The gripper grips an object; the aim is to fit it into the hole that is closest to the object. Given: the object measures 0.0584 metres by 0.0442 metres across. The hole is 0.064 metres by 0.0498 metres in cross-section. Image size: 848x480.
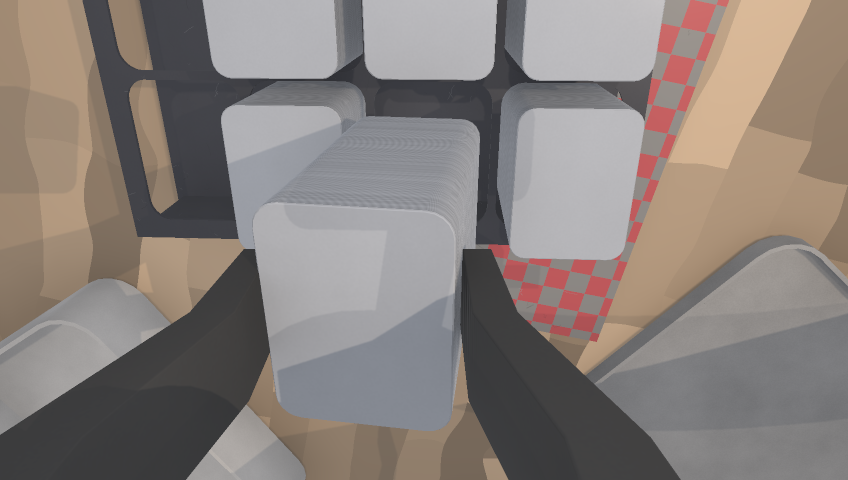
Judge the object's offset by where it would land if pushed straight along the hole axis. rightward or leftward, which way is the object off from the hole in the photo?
leftward
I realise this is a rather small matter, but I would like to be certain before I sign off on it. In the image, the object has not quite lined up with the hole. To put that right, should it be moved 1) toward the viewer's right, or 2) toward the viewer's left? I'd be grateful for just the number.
1
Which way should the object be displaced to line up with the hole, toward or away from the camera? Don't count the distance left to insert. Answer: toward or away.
toward
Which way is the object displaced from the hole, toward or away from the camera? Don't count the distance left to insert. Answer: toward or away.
away
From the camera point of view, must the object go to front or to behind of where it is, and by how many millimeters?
To front, 2.4 mm
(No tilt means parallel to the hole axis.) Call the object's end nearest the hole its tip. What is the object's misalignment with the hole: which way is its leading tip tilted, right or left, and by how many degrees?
Right, 5 degrees
